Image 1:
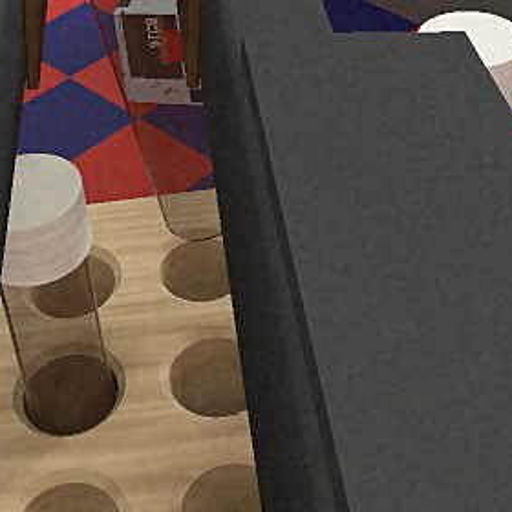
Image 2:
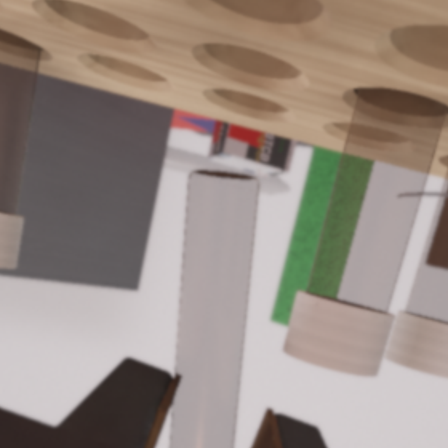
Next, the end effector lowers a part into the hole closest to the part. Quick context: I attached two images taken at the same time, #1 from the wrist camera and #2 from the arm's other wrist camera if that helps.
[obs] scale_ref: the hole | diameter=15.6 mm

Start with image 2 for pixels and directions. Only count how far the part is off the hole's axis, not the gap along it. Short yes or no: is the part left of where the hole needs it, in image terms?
Yes
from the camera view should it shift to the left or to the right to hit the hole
to the right
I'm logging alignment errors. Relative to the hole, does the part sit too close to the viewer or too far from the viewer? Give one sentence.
It sits too close to the viewer.
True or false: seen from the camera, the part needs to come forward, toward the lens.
False
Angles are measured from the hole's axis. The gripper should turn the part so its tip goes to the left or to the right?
So the tip goes to the right.
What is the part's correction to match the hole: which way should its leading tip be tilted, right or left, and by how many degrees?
Right, 8 degrees
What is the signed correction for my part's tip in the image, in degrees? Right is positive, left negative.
8°
